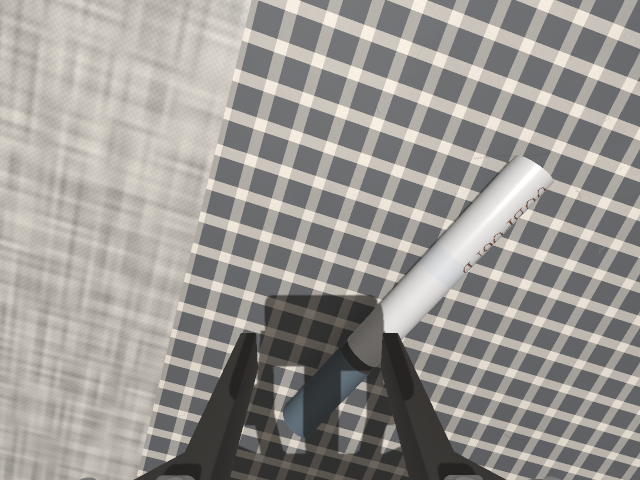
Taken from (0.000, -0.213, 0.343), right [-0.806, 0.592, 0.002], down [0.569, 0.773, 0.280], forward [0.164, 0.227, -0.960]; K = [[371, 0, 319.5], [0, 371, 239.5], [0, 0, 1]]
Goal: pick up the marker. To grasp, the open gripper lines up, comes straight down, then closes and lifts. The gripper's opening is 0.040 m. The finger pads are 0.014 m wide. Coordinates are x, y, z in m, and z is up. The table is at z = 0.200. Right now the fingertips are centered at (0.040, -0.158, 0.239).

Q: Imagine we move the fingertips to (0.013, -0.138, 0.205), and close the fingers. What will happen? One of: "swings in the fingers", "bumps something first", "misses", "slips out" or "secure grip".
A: secure grip
